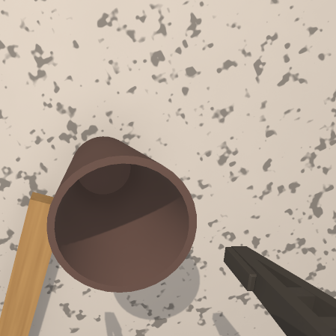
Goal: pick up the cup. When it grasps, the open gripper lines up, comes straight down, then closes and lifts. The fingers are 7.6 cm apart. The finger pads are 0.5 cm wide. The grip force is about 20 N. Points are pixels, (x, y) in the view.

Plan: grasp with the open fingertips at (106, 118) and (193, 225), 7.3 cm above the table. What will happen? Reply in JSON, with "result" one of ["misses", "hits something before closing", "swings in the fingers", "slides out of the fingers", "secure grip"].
{"result": "slides out of the fingers"}
